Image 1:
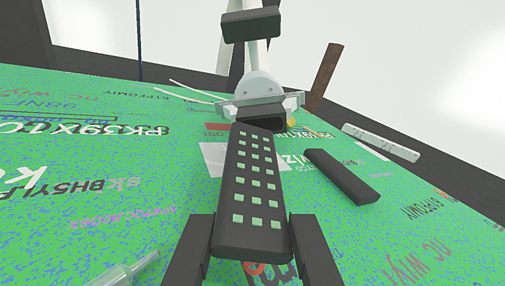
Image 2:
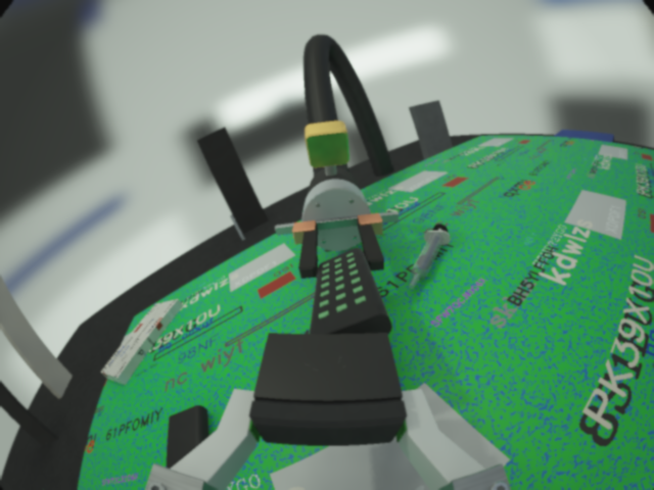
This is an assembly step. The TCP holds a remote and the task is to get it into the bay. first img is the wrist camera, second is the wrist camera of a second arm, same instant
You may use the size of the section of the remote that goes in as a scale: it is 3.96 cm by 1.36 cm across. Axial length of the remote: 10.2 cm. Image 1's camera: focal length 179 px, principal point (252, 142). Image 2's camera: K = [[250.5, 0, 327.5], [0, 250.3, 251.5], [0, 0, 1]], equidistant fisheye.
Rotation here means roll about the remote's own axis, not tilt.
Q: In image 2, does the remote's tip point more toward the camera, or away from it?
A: Toward

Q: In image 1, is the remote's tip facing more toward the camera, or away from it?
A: Away

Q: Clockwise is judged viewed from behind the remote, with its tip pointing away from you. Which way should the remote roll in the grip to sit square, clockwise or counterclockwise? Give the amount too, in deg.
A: 18 degrees counterclockwise
